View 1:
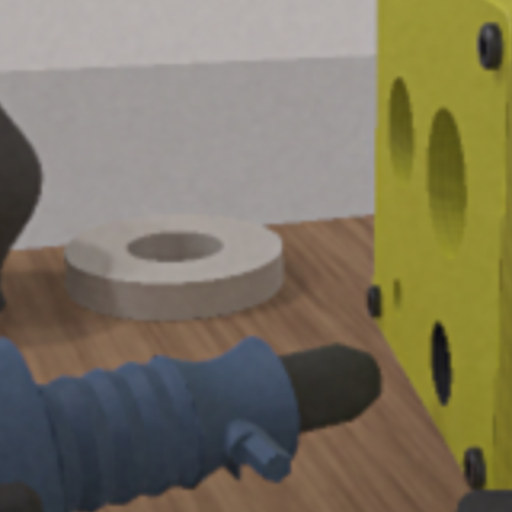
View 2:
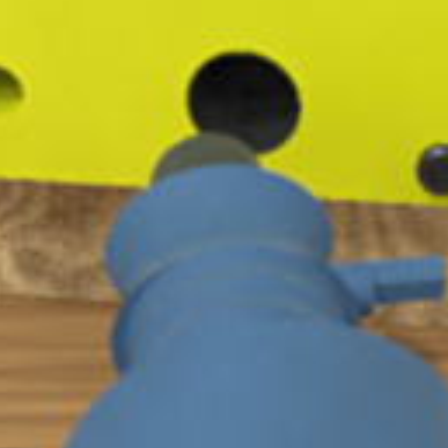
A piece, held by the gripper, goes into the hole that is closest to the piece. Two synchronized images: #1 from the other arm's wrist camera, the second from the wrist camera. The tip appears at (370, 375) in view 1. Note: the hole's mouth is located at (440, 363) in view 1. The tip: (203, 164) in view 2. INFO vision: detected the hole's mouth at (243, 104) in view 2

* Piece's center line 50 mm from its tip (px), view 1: (44, 452)
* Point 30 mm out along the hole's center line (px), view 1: (246, 381)
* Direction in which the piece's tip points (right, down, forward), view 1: [0.80, -0.16, 0.58]
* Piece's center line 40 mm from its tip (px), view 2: (247, 393)
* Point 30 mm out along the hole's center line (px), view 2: (192, 241)
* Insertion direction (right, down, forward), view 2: [0.16, -0.51, 0.85]
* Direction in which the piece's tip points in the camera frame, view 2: [-0.13, -0.52, 0.85]
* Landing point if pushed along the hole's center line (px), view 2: (220, 121)
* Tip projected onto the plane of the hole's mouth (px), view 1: (436, 369)
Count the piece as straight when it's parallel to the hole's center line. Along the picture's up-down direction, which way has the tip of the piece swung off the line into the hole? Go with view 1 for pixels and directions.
Upward
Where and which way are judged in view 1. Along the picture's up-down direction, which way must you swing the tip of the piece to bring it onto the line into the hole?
Downward
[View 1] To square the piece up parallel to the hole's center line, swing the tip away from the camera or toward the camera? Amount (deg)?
Toward, 14.7 deg
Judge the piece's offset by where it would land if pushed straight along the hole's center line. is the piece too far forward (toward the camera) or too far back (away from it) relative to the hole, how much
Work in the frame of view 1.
too far back, 3 mm
